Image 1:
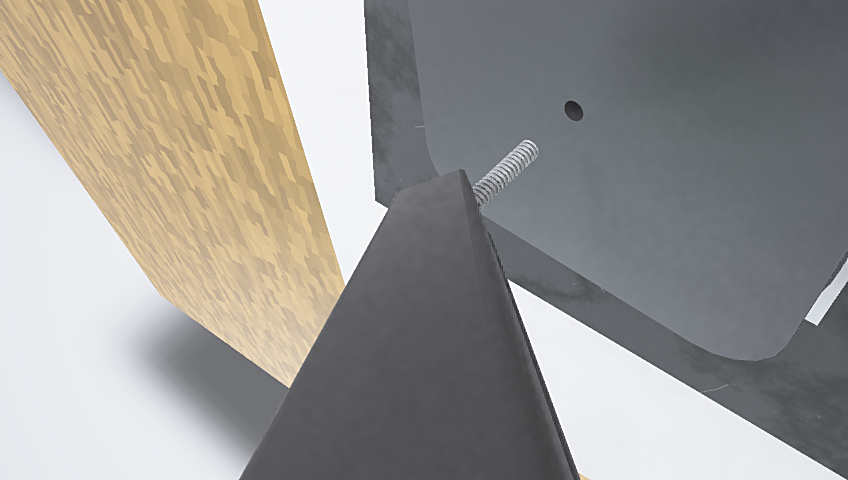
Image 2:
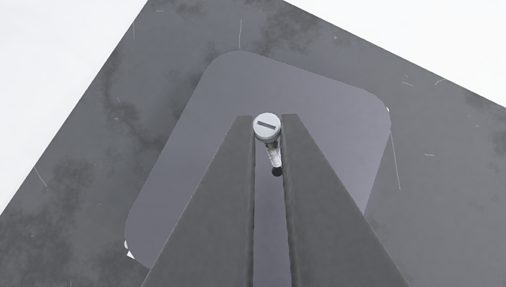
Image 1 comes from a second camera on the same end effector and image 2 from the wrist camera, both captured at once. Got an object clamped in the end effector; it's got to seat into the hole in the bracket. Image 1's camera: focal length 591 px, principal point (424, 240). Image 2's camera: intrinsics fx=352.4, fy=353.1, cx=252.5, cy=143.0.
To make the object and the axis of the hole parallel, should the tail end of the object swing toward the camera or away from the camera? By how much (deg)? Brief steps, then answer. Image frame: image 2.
If it were straight, the object would be seen about 17° from end-on
It's seen about 19° from end-on
Its tail end leans 19 - 17 = 2° away from the camera, so its tip points toward the camera
=> Toward, 2°
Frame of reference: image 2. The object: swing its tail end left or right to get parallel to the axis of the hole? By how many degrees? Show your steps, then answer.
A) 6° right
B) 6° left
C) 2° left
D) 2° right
Tip at (276, 162)
30 mm back along its center line: (268, 134)
If it were straight, that would be at (277, 136)
The difference has a component of 8.3 px left
At about 2.89 px/mm, that's 8.3 / 2.89 = 2.9 mm
Its tail end leans asin(2.9 / 30) = 6° that way, so its tip points right
=> A
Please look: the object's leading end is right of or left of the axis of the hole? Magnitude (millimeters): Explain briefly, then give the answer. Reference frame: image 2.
Tip at (276, 162), hole at (277, 171)
Gap along the axis ≈ 16.9 mm
Pushed straight in, it lands at (276, 172)
Its miss has a component of 0.7 px left
Scale that way ≈ 2.13 px/mm
Offset = 0.7 / 2.13 = 0.3 mm
=> Left, 0.3 mm
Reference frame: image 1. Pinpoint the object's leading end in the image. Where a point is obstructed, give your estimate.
(531, 148)
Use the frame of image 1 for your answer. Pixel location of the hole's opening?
(573, 111)
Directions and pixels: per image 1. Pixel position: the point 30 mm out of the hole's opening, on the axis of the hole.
(489, 176)
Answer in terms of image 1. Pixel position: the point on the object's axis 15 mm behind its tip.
(487, 188)
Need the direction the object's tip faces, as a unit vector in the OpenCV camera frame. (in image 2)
[0.15, 0.36, 0.92]
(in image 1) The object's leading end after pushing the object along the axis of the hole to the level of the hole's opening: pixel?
(576, 112)
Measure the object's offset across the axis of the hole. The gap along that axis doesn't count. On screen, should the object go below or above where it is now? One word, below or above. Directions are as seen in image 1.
above
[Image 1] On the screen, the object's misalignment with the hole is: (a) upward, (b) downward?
(b) downward
